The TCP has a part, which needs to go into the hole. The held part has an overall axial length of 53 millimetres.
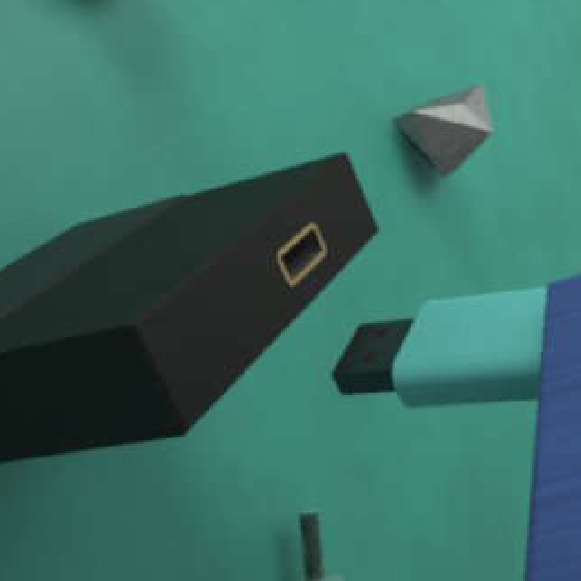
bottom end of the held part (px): (350, 358)
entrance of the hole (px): (302, 253)
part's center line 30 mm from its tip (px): (525, 343)
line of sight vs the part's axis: 57 degrees
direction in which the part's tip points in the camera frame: [-0.91, 0.15, 0.39]
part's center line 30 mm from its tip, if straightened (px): (523, 329)
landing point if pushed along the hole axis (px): (287, 369)
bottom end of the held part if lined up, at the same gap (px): (361, 239)

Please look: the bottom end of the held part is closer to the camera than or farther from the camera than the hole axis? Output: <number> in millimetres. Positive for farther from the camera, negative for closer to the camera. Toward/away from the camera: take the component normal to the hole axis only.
-10.0

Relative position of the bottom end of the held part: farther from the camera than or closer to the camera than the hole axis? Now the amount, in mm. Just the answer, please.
closer, 10.0 mm

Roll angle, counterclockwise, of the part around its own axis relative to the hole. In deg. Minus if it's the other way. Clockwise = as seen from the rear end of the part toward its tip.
10

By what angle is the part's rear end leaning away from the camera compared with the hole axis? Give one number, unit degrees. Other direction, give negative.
0

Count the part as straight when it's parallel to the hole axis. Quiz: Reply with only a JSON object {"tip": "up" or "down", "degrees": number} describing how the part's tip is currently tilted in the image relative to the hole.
{"tip": "up", "degrees": 4}

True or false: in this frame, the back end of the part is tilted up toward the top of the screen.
False
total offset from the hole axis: 21.2 mm
